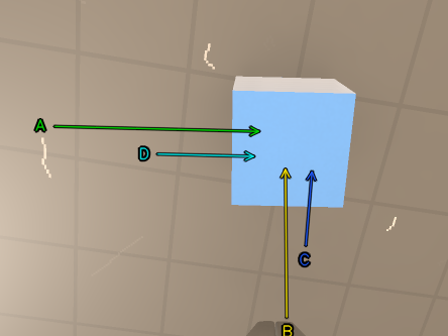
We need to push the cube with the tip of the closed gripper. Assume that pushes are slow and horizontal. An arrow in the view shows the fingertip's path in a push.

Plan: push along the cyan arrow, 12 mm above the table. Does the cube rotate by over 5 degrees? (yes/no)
yes
